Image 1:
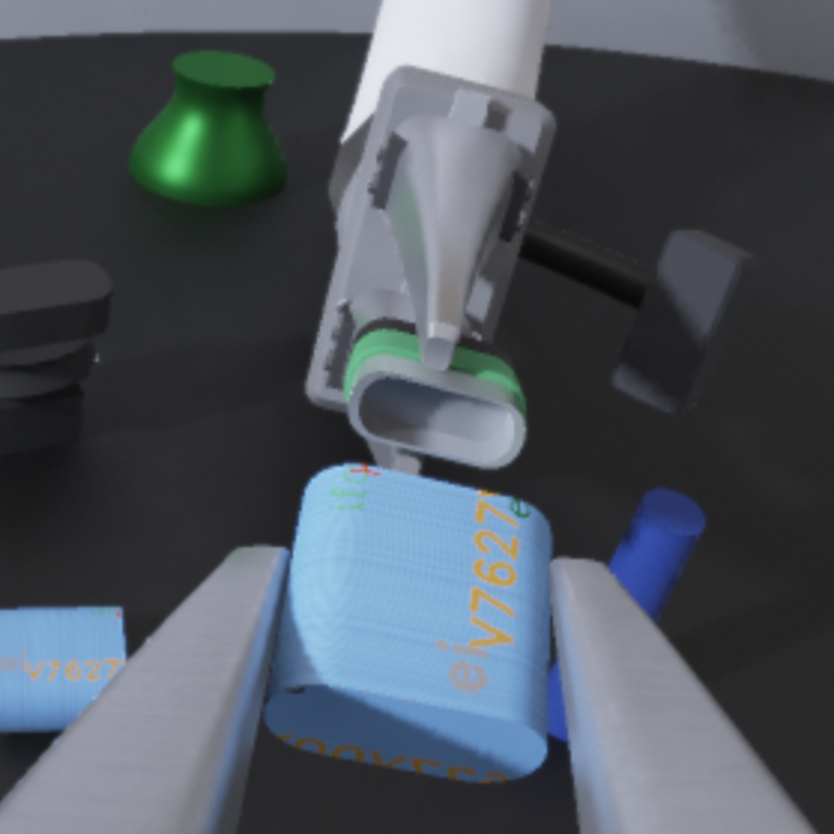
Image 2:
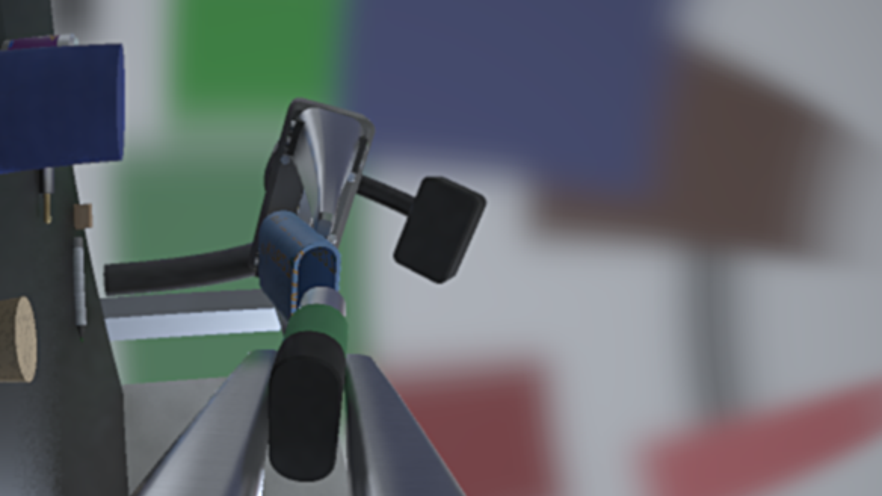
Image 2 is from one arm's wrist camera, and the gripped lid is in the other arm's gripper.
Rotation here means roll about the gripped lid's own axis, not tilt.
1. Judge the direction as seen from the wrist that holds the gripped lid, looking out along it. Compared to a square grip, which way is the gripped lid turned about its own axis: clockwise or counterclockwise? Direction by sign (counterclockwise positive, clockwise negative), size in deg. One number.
-13
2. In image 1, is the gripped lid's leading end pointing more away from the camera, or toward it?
away
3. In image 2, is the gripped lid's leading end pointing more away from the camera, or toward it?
toward
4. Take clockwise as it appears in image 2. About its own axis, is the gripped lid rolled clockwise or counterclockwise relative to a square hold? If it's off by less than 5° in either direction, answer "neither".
counterclockwise
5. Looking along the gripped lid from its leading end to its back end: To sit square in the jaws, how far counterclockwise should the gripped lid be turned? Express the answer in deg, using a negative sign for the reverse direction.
-13
